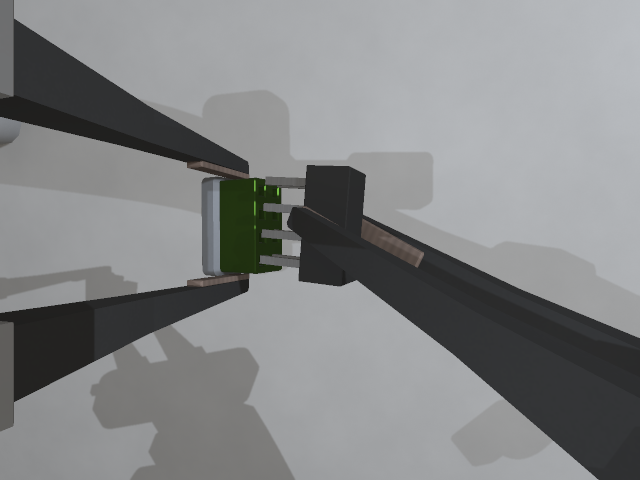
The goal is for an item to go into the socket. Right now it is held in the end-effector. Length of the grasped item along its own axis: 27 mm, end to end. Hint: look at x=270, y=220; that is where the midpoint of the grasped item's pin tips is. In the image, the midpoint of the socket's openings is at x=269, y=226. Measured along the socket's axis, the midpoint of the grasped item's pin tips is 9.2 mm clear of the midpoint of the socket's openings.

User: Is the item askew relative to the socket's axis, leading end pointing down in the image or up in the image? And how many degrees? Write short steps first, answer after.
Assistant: Leading end at x=270, y=220
20 mm back along its center line: x=330, y=225
If it were straight, that would be at x=326, y=219
The difference has a component of 6.1 px down in the image
At about 3.39 px/mm, that's 6.1 / 3.39 = 1.8 mm
Its tail end leans asin(1.8 / 20) = 5° that way, so its leading end points up in the image
So: up, 5 degrees
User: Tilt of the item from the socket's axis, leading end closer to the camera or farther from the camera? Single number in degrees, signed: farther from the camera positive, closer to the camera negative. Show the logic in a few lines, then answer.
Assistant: If it were straight, the item would be seen about 55° from end-on
It's seen about 63° from end-on
Its tail end leans 63 - 55 = 8° farther from the camera, so its leading end points closer to the camera
So: -8
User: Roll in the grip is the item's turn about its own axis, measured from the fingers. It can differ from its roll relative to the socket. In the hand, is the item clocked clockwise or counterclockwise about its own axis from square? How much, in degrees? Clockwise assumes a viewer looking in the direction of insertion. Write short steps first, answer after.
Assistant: Across its leading end, its midline runs from x=267, y=262 to x=273, y=178
Square in the fingers, that would run from x=268, y=262 to x=273, y=178
So it's rolled about 1° clockwise
So: clockwise, 1 degree
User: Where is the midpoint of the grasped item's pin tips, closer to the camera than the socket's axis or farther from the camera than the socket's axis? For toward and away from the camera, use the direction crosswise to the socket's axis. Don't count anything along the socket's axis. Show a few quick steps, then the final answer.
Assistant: Leading end at x=270, y=220, socket at x=269, y=226
Gap along the axis ≈ 9.2 mm
Pushed straight in, it lands at x=247, y=221
Its miss has a component of 22.0 px closer to the camera
Scale that way ≈ 1.79 px/mm
Offset = 22.0 / 1.79 = 12.3 mm
So: closer
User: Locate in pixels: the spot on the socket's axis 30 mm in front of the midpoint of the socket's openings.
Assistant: x=347, y=224
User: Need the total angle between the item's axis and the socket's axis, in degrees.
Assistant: 9 degrees
